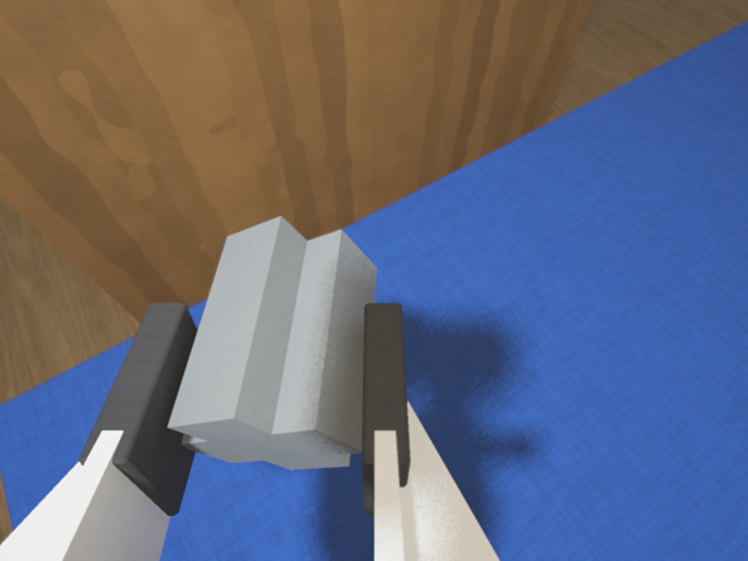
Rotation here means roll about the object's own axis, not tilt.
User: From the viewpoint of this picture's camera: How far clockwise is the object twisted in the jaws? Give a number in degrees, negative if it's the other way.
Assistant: -30

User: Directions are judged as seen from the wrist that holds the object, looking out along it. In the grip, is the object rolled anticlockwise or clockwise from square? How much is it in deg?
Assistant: anticlockwise, 30°

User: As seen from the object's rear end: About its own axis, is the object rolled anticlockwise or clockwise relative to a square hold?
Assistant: anticlockwise

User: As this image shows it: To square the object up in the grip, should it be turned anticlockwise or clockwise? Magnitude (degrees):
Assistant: clockwise, 30°
